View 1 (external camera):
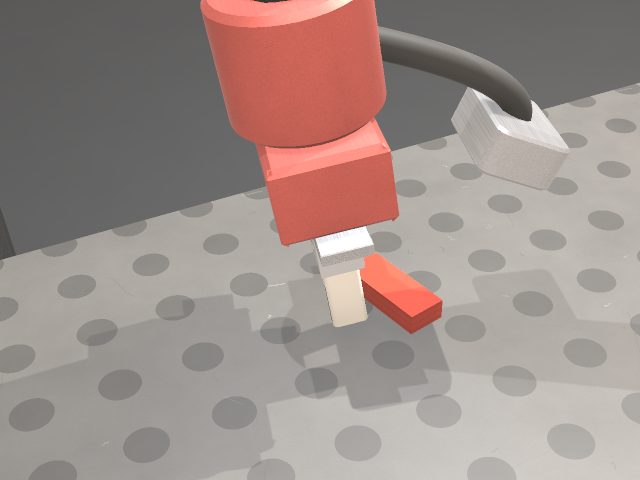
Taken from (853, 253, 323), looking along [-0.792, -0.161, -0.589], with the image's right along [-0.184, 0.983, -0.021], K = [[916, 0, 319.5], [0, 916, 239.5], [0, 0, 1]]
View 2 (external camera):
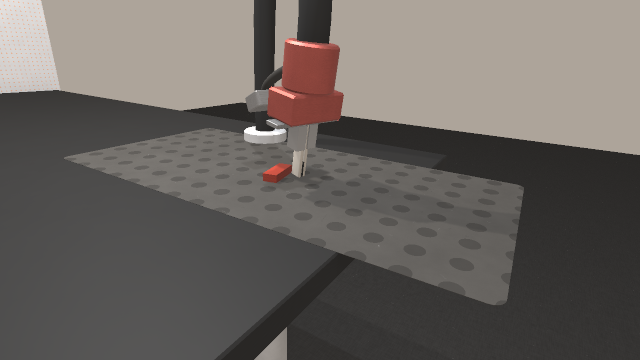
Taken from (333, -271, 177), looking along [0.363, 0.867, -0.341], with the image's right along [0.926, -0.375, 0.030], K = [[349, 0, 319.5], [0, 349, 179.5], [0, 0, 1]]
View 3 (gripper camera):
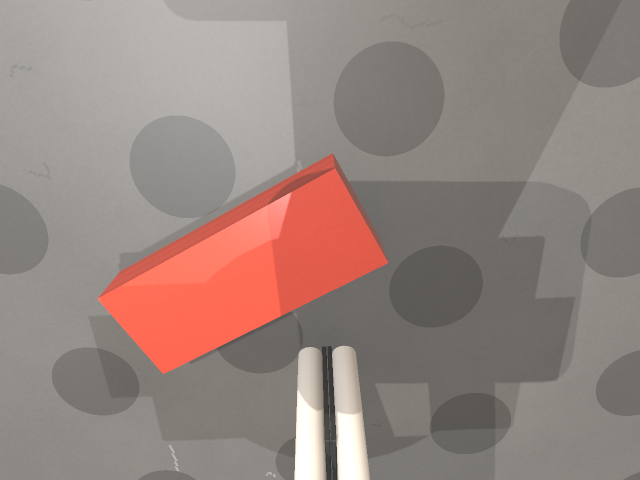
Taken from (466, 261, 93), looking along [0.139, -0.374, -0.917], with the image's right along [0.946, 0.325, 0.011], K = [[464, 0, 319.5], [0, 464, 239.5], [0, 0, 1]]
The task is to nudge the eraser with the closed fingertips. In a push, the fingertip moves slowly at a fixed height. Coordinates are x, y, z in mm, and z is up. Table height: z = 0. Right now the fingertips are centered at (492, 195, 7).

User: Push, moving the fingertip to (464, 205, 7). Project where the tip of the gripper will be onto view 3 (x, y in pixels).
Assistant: (221, 304)

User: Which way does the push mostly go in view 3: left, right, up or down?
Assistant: left

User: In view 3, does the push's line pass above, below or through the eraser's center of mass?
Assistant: Below it

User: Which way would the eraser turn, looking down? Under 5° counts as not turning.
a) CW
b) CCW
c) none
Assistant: a
